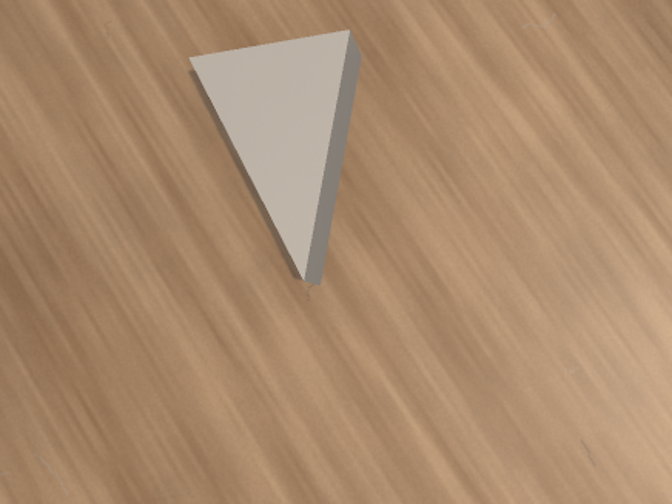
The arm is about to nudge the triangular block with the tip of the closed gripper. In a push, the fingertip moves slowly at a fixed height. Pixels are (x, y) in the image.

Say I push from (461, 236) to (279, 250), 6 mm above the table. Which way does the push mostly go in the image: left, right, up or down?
left

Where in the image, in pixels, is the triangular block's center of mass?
(290, 129)

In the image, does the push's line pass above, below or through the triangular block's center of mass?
Below it

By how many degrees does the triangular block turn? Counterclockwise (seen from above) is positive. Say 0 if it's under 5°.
-48
